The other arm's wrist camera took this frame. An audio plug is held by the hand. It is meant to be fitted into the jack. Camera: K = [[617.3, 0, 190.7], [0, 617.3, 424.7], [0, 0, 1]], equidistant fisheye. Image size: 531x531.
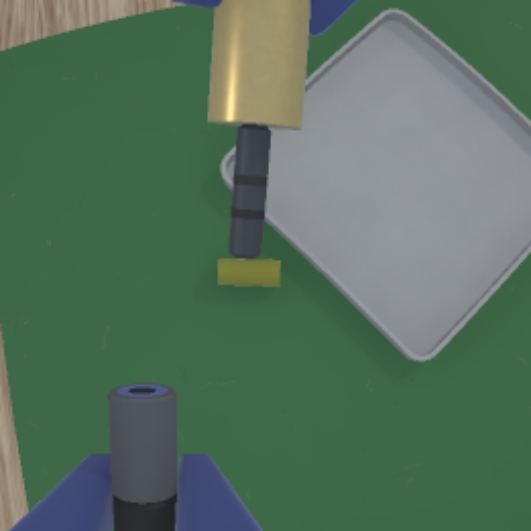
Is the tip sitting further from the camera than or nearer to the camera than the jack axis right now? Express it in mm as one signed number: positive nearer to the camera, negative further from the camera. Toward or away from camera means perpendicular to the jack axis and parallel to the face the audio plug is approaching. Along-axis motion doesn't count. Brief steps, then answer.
Tip at (244, 256), jack at (142, 390)
Gap along the axis ≈ 19.2 mm
Pushed straight in, it lands at (241, 430)
Its miss has a component of 39.8 px nearer to the camera
Scale that way ≈ 2.18 px/mm
Offset = 39.8 / 2.18 = 18.3 mm
=> 18.3

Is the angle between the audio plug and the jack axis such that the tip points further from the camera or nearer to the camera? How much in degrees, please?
Further, 8°

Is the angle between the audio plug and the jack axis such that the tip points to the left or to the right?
Left
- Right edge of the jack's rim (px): (156, 390)
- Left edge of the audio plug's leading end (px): (232, 256)
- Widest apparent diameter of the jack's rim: 28 px
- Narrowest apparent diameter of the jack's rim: 7 px
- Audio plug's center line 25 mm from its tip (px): (261, 22)
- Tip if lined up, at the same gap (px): (140, 252)
